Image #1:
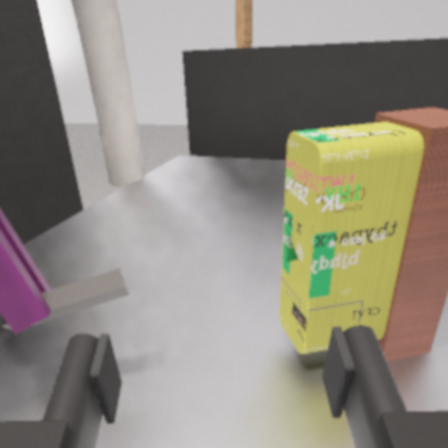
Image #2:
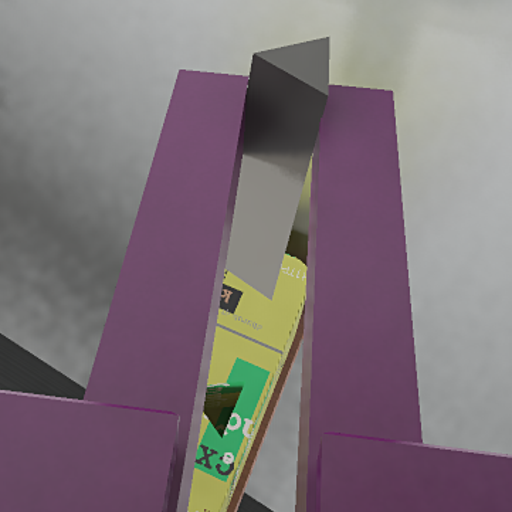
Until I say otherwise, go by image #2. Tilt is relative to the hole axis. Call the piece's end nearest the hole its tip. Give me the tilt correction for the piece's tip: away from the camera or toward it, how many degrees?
Away from the camera, 10°

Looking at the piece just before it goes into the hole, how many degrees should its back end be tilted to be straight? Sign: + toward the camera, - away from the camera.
+10°

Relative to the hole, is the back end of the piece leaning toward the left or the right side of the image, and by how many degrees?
Toward the right side, 3 degrees

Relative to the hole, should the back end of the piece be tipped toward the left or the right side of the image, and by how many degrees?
Toward the left side, 3 degrees

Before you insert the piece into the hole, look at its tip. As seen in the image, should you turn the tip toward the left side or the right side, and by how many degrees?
The right side, 3 degrees

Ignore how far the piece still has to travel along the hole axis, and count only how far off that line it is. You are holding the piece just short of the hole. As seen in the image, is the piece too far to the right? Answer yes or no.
Yes

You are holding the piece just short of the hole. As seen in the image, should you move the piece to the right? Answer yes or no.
No

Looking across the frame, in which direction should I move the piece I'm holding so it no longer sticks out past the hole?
To the left.

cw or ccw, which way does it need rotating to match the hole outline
cw

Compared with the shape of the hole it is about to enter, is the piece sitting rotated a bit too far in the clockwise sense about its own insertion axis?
No

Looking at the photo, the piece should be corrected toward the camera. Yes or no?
Yes
